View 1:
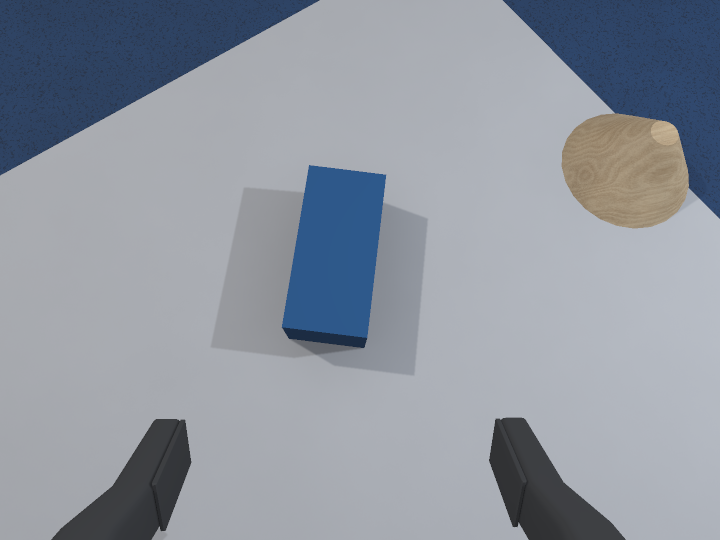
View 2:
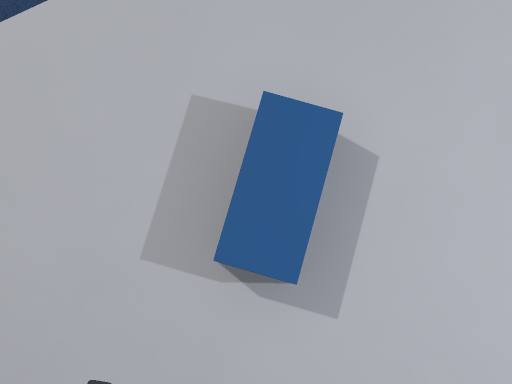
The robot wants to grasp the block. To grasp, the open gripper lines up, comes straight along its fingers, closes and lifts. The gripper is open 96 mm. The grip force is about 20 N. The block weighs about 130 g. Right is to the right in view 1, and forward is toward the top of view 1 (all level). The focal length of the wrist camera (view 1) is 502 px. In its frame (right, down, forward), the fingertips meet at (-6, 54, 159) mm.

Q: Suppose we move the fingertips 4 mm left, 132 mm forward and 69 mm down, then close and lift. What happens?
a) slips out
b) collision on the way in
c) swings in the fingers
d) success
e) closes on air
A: e

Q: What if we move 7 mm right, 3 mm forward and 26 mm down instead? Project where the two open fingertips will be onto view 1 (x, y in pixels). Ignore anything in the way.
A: (229, 429) and (489, 427)

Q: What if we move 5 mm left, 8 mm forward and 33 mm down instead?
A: (201, 416) and (451, 415)

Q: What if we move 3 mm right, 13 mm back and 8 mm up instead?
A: (187, 489) and (513, 486)

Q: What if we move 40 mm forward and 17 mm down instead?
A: (213, 326) and (470, 327)

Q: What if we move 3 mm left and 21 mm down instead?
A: (197, 439) and (466, 437)

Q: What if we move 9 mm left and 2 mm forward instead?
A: (161, 433) and (464, 431)

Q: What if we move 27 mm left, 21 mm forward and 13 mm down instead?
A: (126, 375) and (400, 375)

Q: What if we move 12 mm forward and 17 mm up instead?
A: (175, 399) and (504, 399)
